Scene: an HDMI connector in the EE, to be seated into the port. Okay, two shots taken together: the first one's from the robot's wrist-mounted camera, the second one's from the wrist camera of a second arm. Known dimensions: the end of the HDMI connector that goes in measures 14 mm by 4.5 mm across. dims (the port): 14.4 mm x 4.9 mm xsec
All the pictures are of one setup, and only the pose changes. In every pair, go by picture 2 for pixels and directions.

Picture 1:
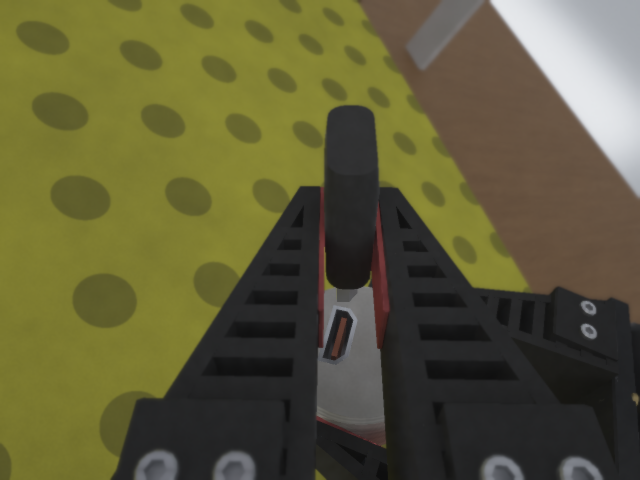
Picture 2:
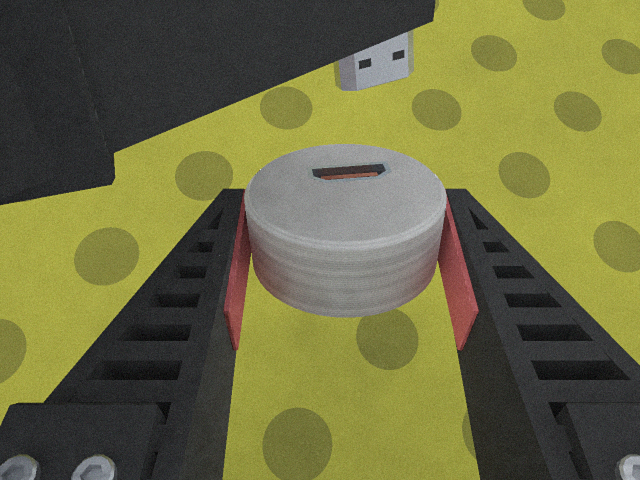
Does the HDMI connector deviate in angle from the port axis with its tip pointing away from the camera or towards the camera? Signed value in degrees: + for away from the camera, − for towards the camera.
1.3
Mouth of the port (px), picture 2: [349, 172]

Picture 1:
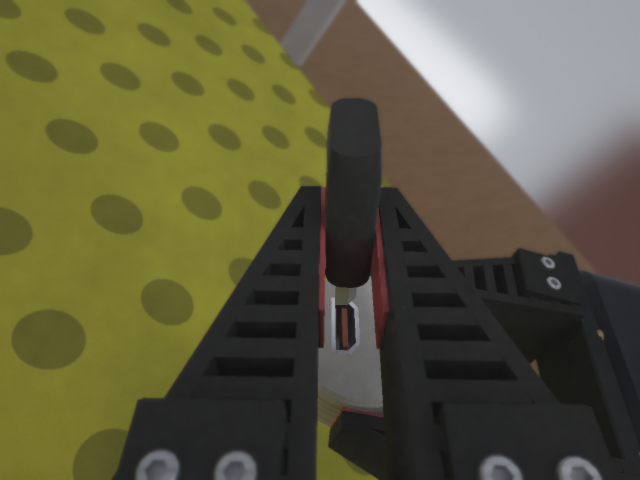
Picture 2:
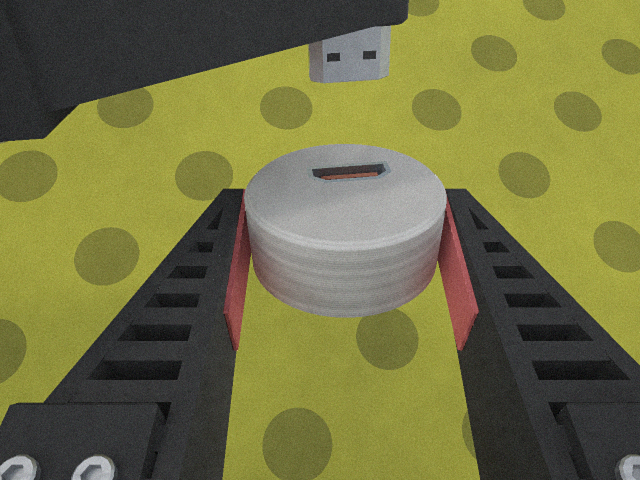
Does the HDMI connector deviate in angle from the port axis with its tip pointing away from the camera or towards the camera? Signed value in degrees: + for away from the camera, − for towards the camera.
-3.2
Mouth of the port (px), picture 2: [349, 172]

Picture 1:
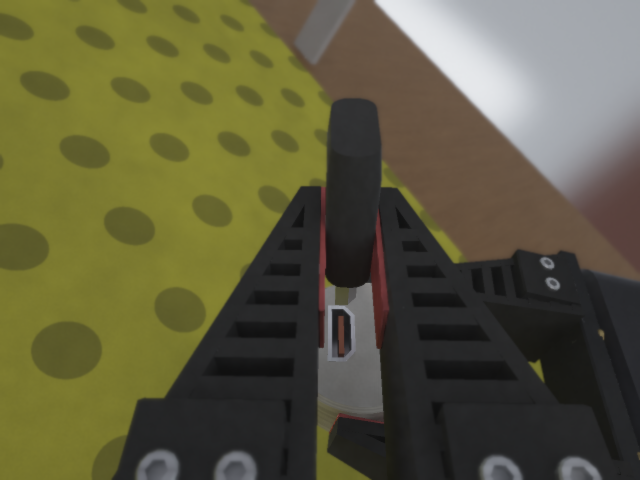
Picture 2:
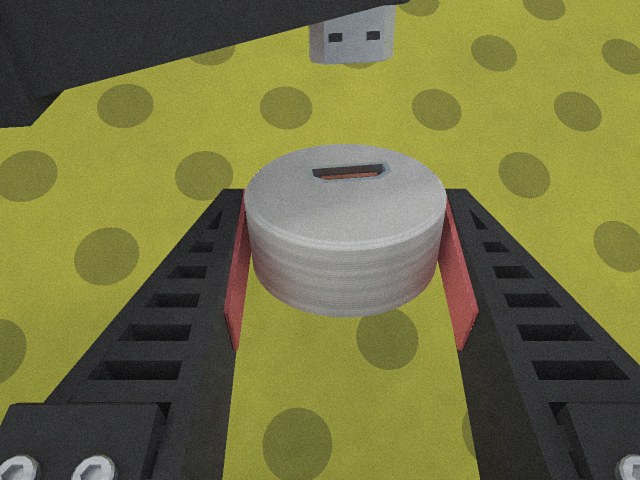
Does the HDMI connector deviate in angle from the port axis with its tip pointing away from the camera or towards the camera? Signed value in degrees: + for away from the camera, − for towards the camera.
0.0
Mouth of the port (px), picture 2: [349, 172]

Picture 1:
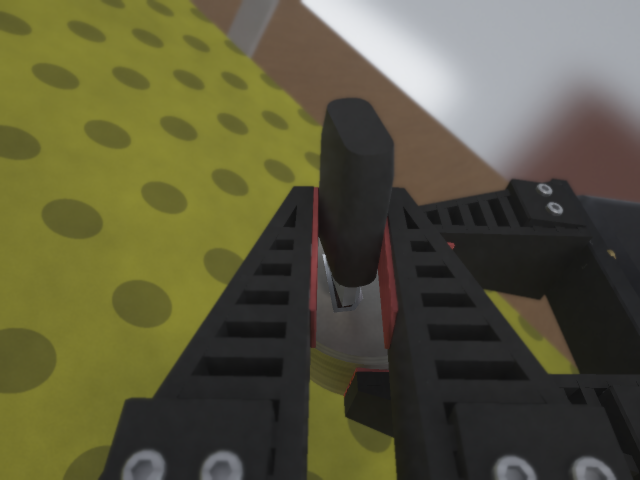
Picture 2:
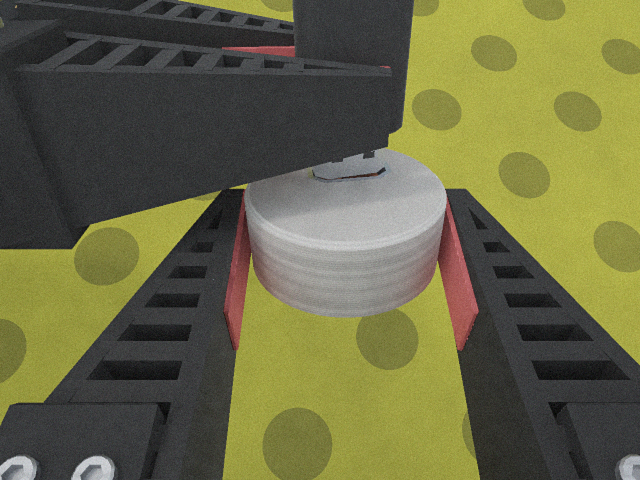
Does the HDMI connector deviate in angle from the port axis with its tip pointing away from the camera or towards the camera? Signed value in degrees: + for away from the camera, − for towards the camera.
1.5
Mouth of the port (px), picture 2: [349, 172]
